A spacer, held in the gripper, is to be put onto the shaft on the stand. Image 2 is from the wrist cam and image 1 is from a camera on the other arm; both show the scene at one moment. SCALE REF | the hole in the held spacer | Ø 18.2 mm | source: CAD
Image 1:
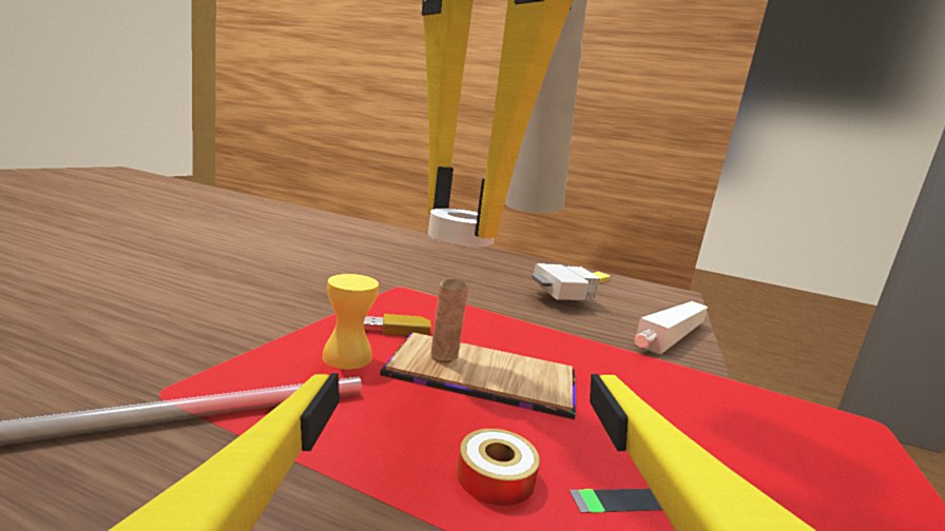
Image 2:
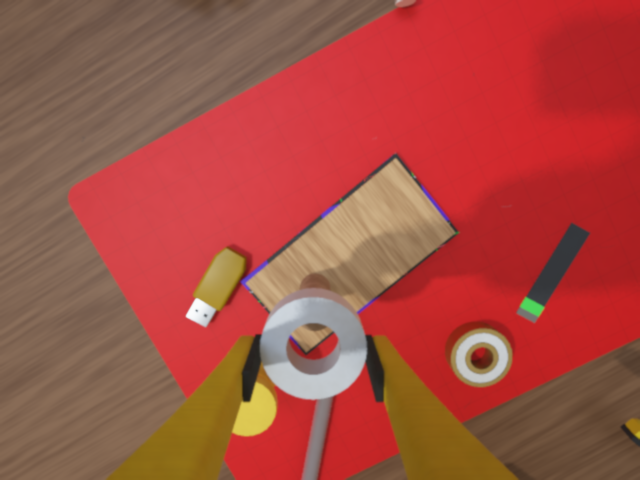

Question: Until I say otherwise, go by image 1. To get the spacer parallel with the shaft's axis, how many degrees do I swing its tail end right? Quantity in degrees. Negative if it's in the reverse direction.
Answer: 0
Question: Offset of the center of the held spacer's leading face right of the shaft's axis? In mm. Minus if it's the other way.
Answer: 0
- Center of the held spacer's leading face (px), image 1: (460, 238)
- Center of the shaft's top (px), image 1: (454, 282)
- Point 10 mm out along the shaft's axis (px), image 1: (456, 265)
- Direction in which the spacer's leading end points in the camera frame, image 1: [-0.14, 0.95, 0.26]
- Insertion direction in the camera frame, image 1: [-0.14, 0.95, 0.26]
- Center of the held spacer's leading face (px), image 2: (313, 335)
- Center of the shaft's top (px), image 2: (314, 314)
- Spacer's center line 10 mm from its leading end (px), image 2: (313, 346)
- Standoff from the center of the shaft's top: 25 mm
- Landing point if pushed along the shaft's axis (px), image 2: (314, 314)
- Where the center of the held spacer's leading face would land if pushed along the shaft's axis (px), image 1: (454, 282)
